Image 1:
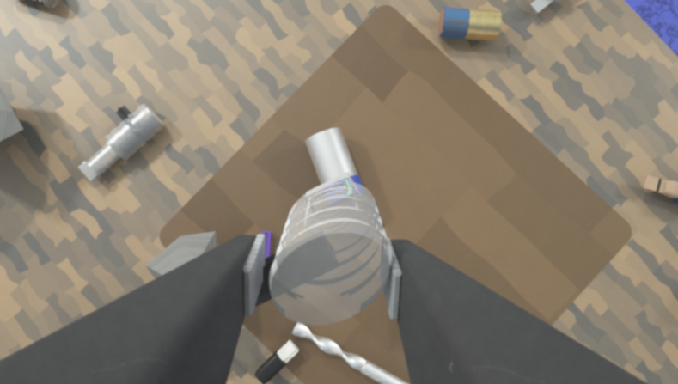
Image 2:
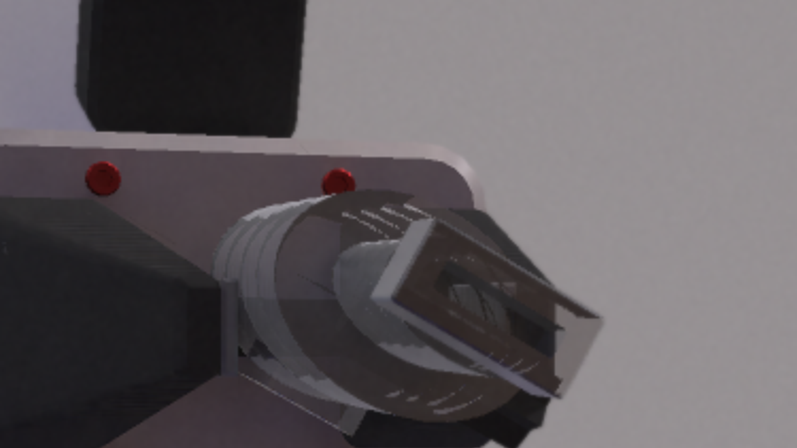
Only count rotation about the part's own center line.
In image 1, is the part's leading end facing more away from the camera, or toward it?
away
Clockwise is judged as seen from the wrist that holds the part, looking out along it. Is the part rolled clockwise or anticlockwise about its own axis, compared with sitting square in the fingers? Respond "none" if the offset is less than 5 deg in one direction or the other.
anticlockwise
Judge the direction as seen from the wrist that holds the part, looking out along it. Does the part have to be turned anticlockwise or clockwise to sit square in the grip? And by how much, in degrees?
clockwise, 29 deg
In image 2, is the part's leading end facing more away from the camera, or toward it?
toward
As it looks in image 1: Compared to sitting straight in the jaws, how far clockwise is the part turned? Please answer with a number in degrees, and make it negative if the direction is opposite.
-29
